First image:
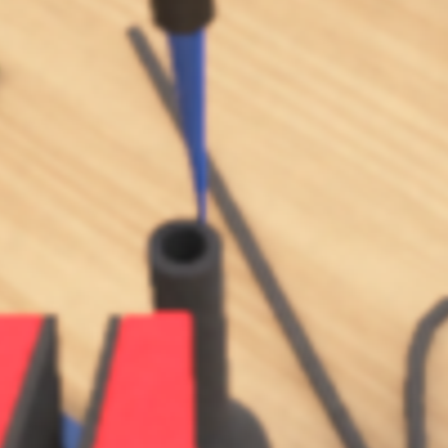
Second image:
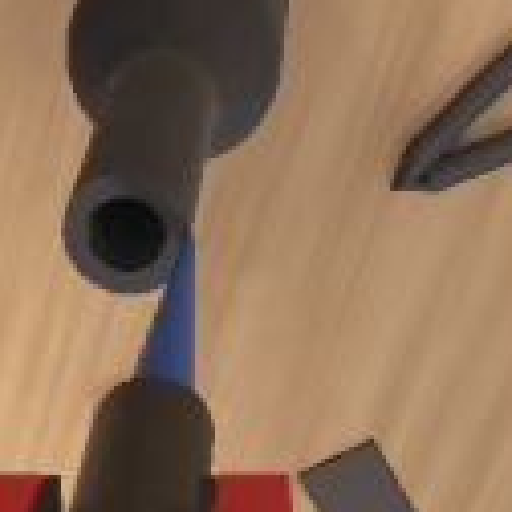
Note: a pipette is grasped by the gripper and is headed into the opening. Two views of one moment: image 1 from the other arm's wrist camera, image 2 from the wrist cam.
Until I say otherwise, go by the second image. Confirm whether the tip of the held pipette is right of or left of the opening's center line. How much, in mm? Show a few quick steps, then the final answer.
Tip at x=189, y=241, opening at x=126, y=234
Gap along the axis ≈ 0.2 mm
Pushed straight in, it lands at x=189, y=240
Its miss has a component of 62.8 px right
Scale that way ≈ 8.01 px/mm
Offset = 62.8 / 8.01 = 7.8 mm
Answer: 7.8 mm right

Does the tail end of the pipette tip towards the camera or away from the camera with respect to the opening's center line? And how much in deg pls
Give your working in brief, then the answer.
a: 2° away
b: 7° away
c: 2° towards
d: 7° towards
If it were straight, the pipette would be seen about 22° from end-on
It's seen about 20° from end-on
Its tail end leans 22 - 20 = 2° towards the camera, so its tip points away from the camera
Answer: c
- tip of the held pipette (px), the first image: x=202, y=219
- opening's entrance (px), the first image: x=184, y=245
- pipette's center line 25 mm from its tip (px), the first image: x=194, y=133
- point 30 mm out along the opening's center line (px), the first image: x=176, y=143
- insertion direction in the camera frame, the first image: [0.01, 0.57, 0.82]
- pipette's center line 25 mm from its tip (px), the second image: x=175, y=316
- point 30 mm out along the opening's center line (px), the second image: x=99, y=332
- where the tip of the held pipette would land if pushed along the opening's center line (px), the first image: x=202, y=219
